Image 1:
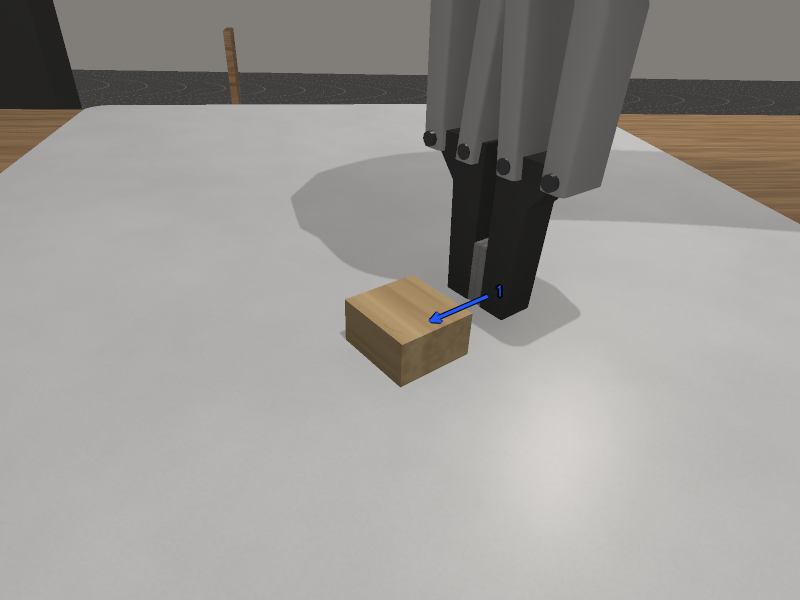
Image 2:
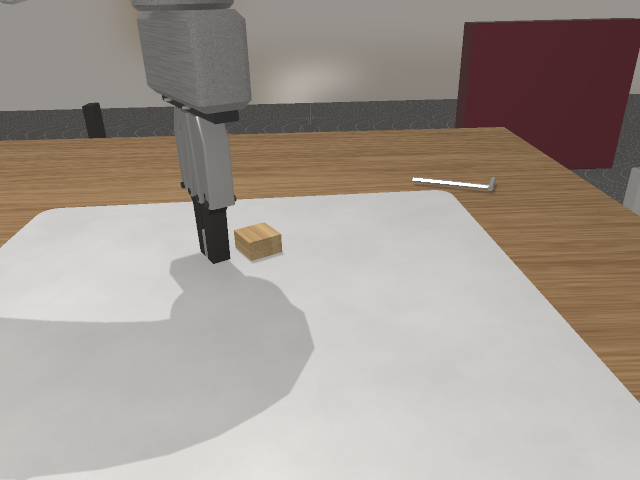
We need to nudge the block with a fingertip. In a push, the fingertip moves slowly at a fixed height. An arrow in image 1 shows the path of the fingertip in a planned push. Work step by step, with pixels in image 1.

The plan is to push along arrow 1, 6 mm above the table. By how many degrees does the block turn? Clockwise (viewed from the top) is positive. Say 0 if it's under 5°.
Center of mass: (406, 326)
Path: (486, 296) to (431, 320)
The line of the push goes through the center of mass.
That leaves almost no lever to turn it.
Answer: 0
